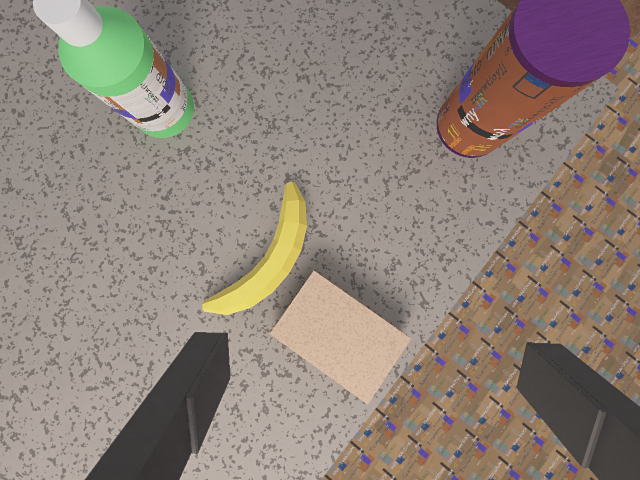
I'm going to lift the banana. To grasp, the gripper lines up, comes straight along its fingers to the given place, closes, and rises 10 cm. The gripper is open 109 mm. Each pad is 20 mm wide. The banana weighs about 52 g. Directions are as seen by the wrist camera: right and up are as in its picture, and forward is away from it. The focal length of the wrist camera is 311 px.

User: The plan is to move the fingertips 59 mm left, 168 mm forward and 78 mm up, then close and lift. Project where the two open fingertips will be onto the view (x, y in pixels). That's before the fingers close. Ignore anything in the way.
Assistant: (218, 202) and (337, 206)

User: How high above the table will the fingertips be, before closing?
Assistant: 9 mm

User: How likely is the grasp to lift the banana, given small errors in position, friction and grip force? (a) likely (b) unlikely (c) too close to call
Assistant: a

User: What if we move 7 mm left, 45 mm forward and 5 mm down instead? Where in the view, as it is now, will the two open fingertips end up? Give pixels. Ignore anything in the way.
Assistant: (241, 333) and (451, 339)

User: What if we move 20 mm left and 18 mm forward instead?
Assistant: (196, 340) and (447, 348)

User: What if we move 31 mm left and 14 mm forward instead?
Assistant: (166, 343) and (425, 351)

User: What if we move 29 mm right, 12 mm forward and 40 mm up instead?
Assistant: (308, 249) and (573, 256)

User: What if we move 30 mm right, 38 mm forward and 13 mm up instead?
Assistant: (312, 300) and (531, 307)

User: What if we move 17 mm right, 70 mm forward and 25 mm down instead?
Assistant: (291, 353) and (473, 358)

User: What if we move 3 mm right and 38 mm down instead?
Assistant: (238, 455) and (529, 466)

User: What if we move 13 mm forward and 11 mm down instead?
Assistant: (238, 369) and (500, 378)
